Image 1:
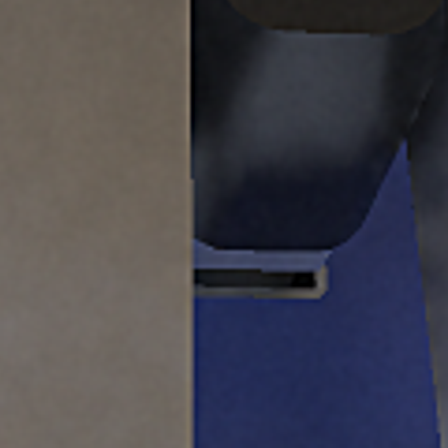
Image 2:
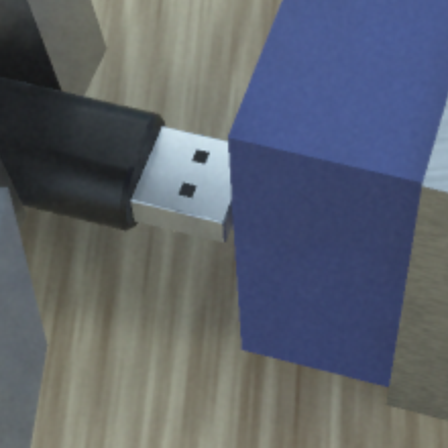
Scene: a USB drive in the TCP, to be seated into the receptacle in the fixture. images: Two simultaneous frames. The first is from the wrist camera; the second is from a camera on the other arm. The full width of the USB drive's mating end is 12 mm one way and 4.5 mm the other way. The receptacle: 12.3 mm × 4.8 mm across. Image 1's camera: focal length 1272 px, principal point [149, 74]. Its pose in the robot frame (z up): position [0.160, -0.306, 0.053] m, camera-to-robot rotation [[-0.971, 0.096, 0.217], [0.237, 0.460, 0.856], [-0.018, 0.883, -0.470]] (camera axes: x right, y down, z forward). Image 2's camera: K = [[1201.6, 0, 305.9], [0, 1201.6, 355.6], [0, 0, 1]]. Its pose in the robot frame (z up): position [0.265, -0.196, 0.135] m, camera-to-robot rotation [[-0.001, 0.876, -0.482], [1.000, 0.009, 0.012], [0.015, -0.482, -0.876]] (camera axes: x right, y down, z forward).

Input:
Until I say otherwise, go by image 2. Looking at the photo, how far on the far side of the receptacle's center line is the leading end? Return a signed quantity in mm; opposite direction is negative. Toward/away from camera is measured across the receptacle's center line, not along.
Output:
0

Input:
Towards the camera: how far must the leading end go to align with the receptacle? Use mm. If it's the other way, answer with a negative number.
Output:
0
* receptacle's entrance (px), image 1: [247, 262]
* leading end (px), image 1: [252, 245]
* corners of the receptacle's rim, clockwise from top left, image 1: [178, 234], [314, 238], [316, 289], [178, 285]
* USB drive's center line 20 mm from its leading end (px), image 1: [279, 150]
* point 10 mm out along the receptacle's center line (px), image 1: [259, 221]
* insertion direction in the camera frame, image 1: [-0.03, 0.47, 0.88]
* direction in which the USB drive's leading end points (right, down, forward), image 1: [-0.03, 0.47, 0.88]
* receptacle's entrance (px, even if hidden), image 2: [271, 202]
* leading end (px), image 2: [239, 195]
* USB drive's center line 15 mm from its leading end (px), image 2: [124, 167]
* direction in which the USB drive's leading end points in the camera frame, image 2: [0.96, 0.24, -0.11]
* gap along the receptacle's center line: 4 mm
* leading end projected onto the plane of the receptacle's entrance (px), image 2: [271, 202]
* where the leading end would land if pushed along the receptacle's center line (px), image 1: [247, 261]

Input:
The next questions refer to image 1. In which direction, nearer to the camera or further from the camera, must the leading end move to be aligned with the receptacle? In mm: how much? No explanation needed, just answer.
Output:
0 mm
